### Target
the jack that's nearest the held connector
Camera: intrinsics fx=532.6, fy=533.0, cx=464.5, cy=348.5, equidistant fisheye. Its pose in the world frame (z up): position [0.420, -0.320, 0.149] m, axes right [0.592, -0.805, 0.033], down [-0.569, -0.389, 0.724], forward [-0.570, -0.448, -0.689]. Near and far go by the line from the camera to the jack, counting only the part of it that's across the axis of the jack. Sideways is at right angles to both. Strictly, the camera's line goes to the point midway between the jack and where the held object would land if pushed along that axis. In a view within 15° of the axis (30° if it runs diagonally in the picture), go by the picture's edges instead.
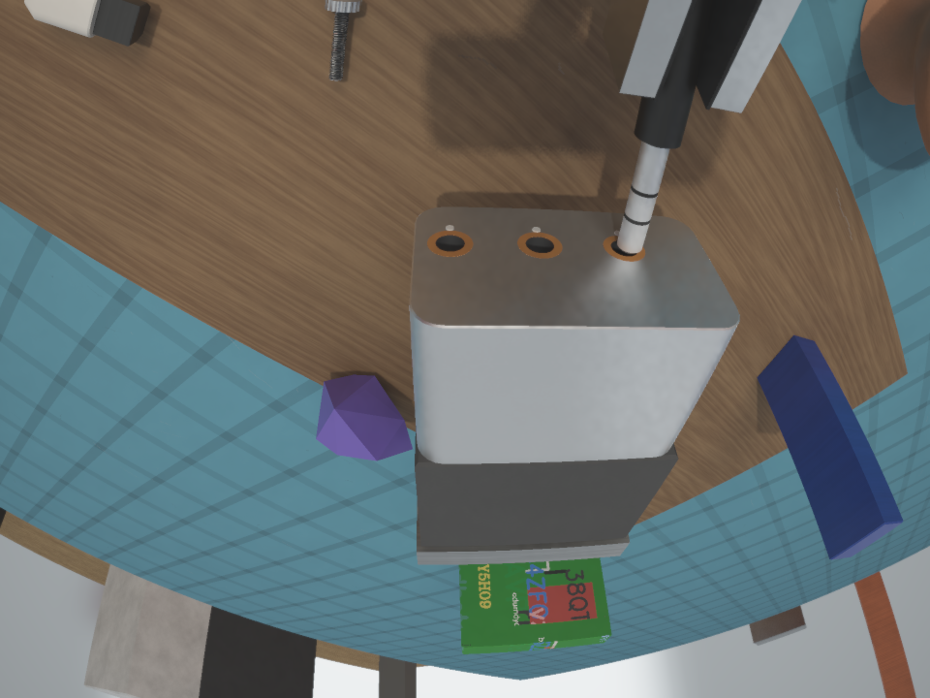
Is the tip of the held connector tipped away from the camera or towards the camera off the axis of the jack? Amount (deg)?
away, 1°
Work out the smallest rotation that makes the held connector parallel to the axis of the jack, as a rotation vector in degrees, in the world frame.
[0, 1, 0]
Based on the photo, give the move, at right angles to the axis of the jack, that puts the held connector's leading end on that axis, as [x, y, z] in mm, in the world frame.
[-0.6, 0.8, -0.3]
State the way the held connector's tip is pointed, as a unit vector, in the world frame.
[-0.83, -0.56, -0.01]
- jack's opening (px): [624, 248]
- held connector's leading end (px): [628, 248]
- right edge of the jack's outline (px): [637, 252]
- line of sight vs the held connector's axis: 57°
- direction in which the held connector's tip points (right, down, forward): [-0.04, 0.68, 0.73]
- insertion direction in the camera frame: [-0.04, 0.69, 0.72]
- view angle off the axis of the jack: 57°
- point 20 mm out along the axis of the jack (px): [642, 176]
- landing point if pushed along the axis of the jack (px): [628, 249]
